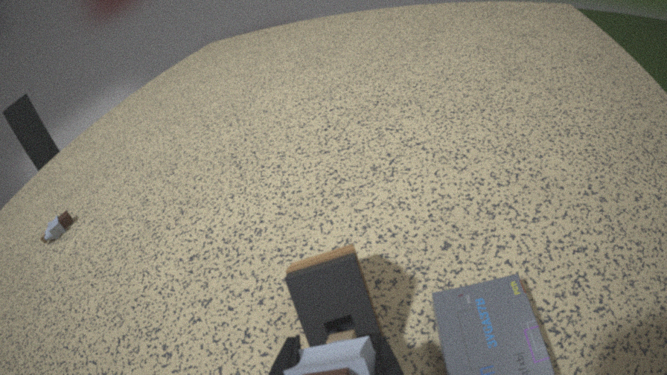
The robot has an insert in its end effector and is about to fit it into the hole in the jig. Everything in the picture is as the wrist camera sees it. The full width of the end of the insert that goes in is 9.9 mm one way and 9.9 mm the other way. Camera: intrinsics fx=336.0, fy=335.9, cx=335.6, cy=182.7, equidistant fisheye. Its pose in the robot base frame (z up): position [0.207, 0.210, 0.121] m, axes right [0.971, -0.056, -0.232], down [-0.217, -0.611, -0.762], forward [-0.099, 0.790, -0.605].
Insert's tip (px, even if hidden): [346, 340]
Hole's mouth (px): [341, 331]
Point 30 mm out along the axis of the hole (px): [343, 362]
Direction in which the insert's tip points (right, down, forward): [0.18, 0.00, 0.98]
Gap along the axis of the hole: 6.8 mm
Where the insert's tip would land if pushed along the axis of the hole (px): [345, 334]
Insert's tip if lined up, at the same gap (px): [342, 337]
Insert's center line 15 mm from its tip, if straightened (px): [347, 356]
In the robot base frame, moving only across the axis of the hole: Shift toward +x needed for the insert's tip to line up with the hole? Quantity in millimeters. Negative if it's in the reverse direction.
-1.3
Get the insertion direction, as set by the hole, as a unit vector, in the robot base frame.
[-0.12, 0.74, -0.66]
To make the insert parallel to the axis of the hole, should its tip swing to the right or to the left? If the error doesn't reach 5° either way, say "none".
Left
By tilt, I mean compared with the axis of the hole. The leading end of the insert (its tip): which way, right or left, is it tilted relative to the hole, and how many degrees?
Right, 11°
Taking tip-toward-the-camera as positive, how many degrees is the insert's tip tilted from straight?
4 degrees
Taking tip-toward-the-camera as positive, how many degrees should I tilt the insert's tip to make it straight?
-4 degrees
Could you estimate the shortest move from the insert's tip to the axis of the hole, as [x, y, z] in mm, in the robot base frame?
[-1.3, 1.1, 1.4]
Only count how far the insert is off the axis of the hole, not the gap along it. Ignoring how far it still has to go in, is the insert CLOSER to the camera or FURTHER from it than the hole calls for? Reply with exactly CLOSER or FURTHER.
FURTHER
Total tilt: 12°
